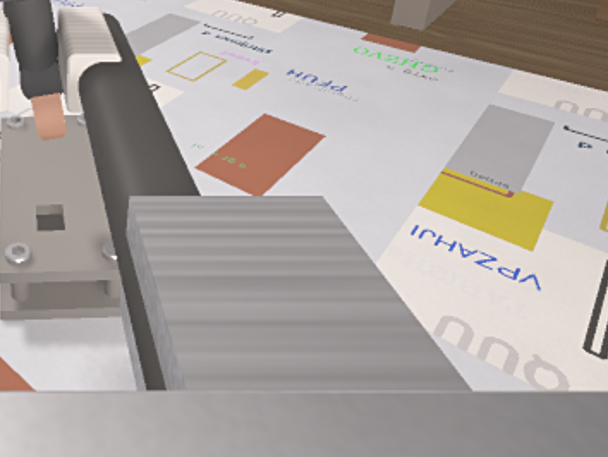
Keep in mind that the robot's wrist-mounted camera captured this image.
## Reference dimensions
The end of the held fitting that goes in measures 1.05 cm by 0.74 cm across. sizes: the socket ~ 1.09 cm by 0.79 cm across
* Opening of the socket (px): (50,217)
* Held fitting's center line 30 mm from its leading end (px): (33,34)
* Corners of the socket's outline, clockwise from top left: (35,205), (62,204), (65,230), (37,231)
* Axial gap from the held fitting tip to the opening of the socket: 28.1 mm
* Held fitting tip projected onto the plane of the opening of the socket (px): (53,213)
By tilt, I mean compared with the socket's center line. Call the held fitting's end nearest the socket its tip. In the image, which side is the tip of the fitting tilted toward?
Right
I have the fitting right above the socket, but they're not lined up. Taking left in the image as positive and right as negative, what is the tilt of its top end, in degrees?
8°
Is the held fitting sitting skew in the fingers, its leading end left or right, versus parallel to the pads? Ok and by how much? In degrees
Right, 11°
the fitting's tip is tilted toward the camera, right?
no
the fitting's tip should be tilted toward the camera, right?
yes
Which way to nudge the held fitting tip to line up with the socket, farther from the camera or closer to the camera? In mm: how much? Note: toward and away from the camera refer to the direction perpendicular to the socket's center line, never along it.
Closer, 1.8 mm
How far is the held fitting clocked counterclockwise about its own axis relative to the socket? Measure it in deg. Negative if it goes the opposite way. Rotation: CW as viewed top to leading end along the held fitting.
1
